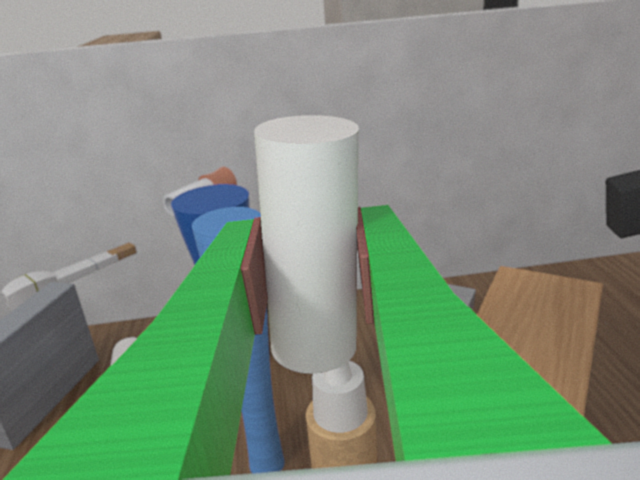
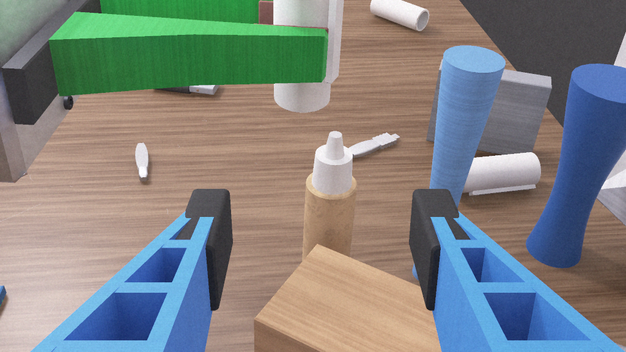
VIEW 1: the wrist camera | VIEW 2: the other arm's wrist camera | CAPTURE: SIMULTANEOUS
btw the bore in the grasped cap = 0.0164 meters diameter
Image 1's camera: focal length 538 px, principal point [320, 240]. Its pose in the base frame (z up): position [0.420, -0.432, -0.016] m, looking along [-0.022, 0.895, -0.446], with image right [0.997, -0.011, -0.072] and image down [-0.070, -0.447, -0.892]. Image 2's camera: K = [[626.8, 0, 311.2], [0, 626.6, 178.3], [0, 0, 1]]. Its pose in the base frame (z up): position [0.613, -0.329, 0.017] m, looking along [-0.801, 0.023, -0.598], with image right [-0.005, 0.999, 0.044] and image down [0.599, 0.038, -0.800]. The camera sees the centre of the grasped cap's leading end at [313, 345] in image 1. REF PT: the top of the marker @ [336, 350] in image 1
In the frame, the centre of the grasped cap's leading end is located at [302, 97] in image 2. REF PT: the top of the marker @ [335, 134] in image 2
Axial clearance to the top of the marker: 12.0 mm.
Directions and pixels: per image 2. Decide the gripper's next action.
Swing the grasped cap's top 3 degrees away from the viewer, pivoting on its lower end. Shift the grasped cap 13.0 mm to the right and 4.6 mm toward the viewer. Then slide it straight on.
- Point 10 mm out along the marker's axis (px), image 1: [333, 319]
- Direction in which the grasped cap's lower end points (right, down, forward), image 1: [0.02, 0.89, 0.45]
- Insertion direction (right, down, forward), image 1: [0.07, 0.89, 0.45]
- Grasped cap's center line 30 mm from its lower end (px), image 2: [304, 20]
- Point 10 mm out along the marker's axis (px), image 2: [337, 110]
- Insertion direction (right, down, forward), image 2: [-0.04, 0.80, 0.60]
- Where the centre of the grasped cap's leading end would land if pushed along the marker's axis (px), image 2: [300, 125]
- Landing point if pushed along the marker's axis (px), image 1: [317, 384]

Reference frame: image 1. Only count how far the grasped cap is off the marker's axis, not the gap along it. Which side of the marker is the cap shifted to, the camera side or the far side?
The camera side, 12.7 mm.

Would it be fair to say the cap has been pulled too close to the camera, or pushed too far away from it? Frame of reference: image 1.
pulled
